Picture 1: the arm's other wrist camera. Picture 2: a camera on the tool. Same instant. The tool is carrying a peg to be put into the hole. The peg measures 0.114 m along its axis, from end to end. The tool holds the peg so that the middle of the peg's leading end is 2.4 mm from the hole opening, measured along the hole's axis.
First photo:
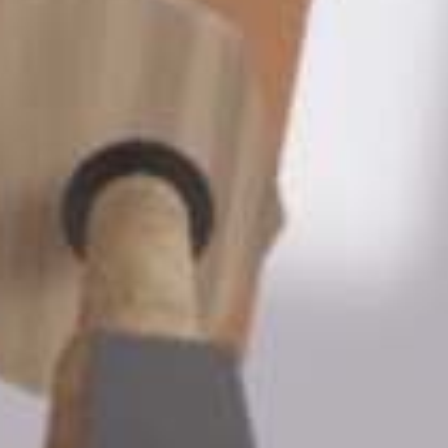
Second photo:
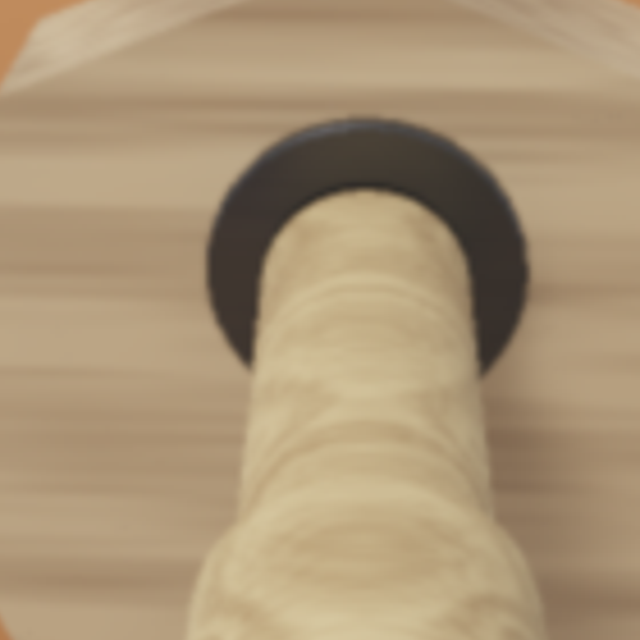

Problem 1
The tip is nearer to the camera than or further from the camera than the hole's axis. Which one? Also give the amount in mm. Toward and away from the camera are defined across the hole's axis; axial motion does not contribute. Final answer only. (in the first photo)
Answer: 0.0 mm

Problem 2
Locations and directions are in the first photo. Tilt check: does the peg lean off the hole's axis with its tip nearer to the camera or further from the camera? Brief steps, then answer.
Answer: Tip at (138, 220)
30 mm back along its center line: (137, 282)
If it were straight, that would be at (137, 277)
The difference has a component of 5.5 px further from the camera
At about 4.6 px/mm, that's 5.5 / 4.6 = 1.2 mm
Its tail end leans asin(1.2 / 30) = 2° that way, so its tip points nearer to the camera
Answer: Nearer

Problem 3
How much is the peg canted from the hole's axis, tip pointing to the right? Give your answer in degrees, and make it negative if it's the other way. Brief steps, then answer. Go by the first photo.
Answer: Tip at (138, 220)
30 mm back along its center line: (137, 282)
If it were straight, that would be at (137, 277)
The difference has a component of 0.2 px to the right
At about 5.03 px/mm, that's 0.2 / 5.03 = 0.0 mm
Its tail end leans asin(0.0 / 30) = 0° that way
Answer: 0
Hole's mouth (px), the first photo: (138, 216)
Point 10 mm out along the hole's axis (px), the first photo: (138, 233)
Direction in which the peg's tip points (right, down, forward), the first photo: [0.00, -0.43, 0.90]
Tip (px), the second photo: (365, 287)
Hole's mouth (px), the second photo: (366, 278)
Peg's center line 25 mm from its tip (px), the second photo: (365, 393)
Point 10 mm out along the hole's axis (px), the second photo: (362, 317)
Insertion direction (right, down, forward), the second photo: [0.04, -0.43, 0.90]
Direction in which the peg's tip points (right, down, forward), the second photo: [0.00, -0.43, 0.90]
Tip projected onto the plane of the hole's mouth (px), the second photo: (366, 278)
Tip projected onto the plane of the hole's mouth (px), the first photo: (138, 216)
